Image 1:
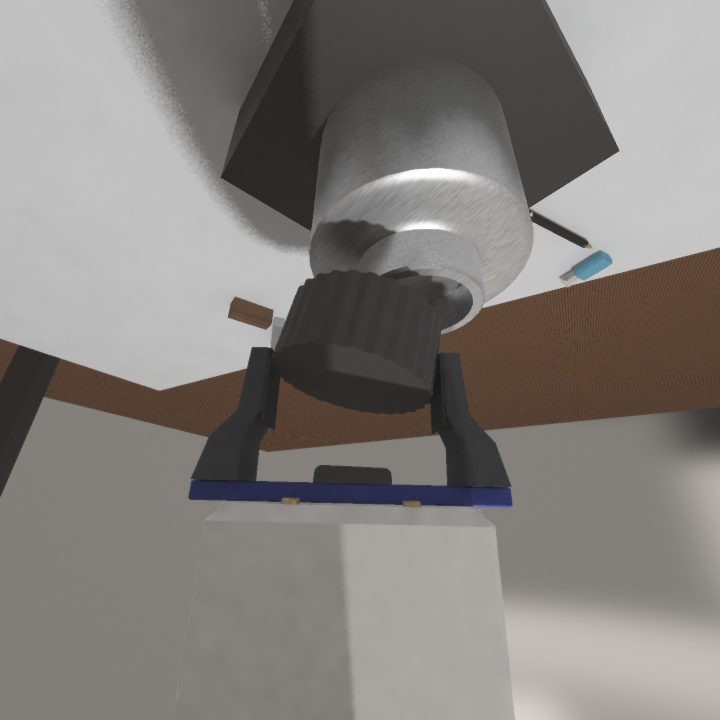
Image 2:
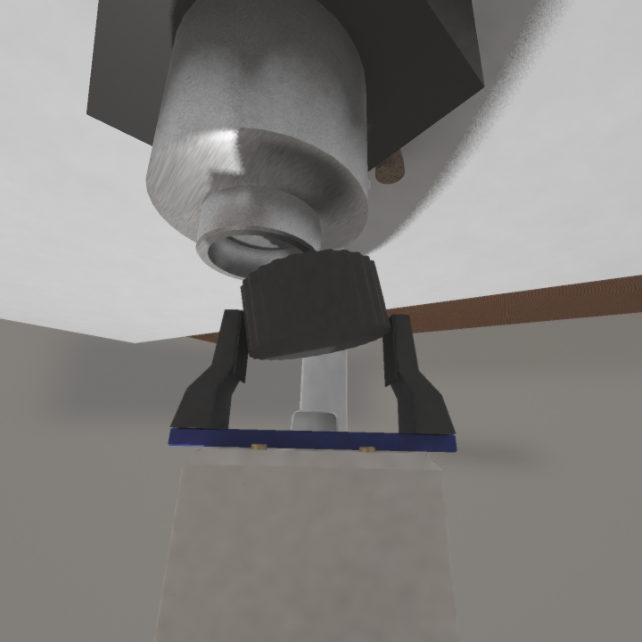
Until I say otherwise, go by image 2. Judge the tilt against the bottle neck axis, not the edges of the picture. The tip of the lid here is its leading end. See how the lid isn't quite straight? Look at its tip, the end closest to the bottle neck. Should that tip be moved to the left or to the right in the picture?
Right

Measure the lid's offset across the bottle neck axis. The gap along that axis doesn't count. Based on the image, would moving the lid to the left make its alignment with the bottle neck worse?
No

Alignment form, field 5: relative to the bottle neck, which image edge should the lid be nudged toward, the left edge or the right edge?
Left edge

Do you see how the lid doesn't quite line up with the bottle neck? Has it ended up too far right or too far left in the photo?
It's ended up too far right.
